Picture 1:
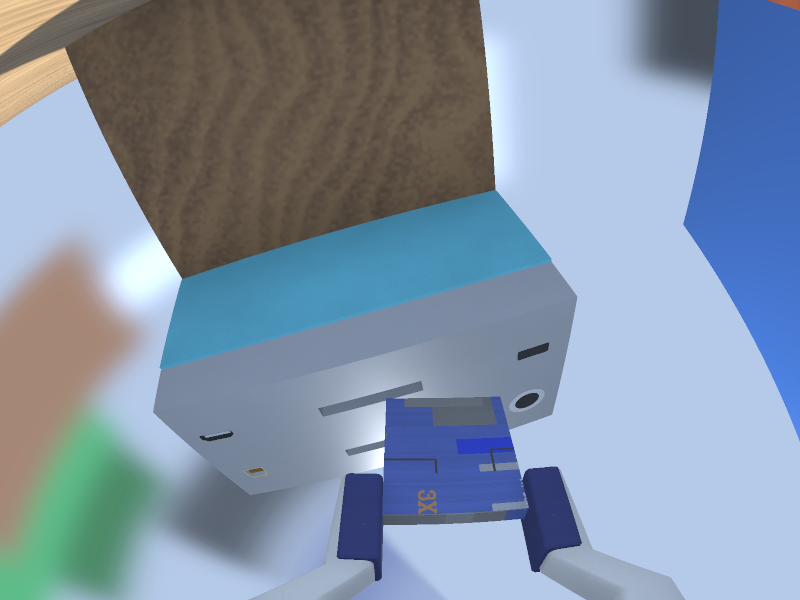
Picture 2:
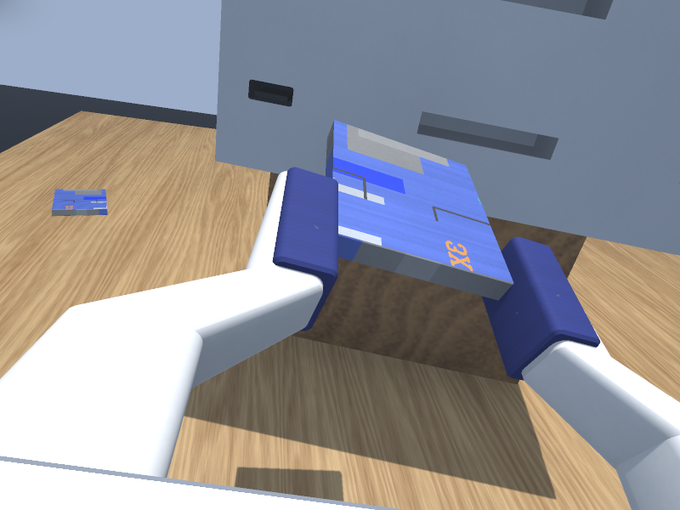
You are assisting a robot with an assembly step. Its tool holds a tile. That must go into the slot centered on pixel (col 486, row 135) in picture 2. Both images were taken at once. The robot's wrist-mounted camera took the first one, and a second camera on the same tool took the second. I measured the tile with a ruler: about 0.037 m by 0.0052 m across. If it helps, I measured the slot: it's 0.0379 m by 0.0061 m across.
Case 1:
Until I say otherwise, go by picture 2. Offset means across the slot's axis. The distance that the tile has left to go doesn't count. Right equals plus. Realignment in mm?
24.2 mm

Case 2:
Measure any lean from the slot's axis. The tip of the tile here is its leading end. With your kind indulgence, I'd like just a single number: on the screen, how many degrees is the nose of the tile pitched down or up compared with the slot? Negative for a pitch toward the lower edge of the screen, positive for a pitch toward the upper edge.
+16.3°

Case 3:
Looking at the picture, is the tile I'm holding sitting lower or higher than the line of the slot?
lower

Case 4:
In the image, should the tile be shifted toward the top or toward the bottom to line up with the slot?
Toward the top

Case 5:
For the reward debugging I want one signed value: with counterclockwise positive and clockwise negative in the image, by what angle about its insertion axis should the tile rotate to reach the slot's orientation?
11.4°

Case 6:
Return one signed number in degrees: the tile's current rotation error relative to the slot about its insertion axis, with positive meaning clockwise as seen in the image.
11.4

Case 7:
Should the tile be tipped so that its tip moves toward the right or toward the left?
Its tip should move toward the right.
